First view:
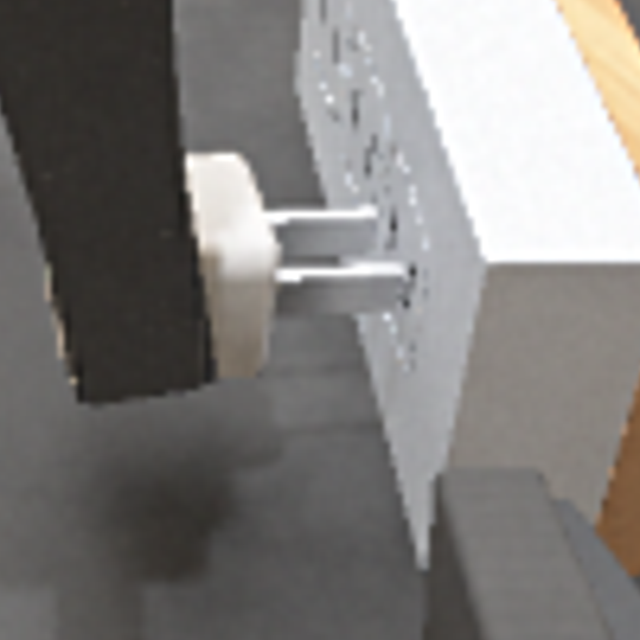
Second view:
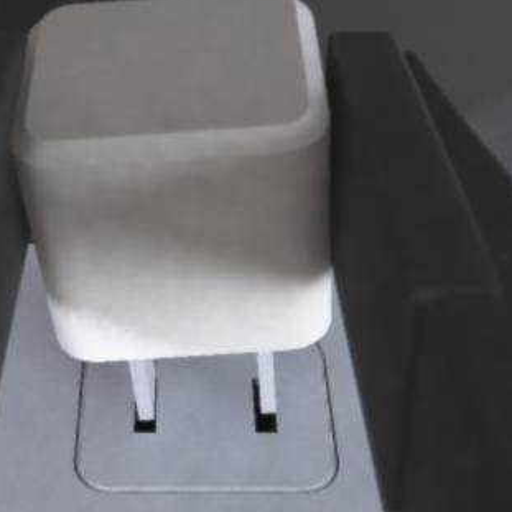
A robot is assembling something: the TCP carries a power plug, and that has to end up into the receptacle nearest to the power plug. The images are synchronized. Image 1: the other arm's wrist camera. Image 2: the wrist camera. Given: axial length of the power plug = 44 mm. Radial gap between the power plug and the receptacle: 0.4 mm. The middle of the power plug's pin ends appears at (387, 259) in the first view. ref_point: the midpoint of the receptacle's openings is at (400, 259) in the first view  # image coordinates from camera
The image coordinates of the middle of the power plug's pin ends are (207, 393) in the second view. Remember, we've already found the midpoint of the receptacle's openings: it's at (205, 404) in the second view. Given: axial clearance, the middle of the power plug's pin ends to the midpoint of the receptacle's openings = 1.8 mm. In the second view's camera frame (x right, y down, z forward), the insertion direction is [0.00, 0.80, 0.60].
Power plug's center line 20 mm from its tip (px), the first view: (241, 265)
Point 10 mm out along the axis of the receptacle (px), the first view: (326, 260)
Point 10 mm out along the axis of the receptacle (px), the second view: (206, 341)
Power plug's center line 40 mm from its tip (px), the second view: (171, 99)
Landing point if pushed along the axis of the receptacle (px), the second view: (207, 403)
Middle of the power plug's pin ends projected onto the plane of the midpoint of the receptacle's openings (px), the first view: (400, 259)
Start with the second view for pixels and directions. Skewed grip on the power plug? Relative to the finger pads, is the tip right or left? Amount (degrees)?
Right, 5°
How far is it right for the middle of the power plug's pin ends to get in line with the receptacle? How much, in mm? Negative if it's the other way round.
-0.2
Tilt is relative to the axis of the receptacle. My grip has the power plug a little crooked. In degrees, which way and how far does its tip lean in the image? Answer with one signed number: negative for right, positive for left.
-5°
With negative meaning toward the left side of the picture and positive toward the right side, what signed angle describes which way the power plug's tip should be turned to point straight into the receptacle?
-5°
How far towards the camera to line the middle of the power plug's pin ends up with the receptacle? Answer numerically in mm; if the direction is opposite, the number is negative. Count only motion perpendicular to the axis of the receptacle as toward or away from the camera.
0.1
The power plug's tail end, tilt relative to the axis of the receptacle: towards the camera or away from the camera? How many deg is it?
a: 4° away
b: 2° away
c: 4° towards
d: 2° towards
d
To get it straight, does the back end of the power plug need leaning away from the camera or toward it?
Away from the camera
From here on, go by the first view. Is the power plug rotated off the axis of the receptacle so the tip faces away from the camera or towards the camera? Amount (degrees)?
Away, 5°
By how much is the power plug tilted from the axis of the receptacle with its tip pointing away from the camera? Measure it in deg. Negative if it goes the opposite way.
5
